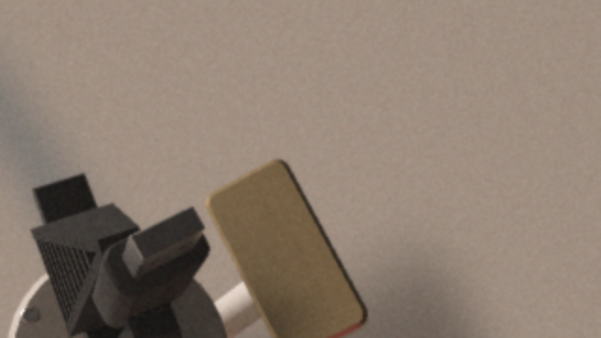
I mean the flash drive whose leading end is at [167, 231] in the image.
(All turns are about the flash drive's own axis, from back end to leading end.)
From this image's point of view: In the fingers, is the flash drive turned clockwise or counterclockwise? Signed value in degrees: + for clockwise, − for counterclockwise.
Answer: -8

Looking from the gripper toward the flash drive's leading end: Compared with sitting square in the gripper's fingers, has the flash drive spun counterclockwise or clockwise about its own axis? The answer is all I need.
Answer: Clockwise

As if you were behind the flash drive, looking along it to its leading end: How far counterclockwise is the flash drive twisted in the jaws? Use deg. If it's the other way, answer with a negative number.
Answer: -8

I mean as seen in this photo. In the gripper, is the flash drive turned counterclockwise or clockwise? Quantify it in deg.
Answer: Counterclockwise, 8 deg
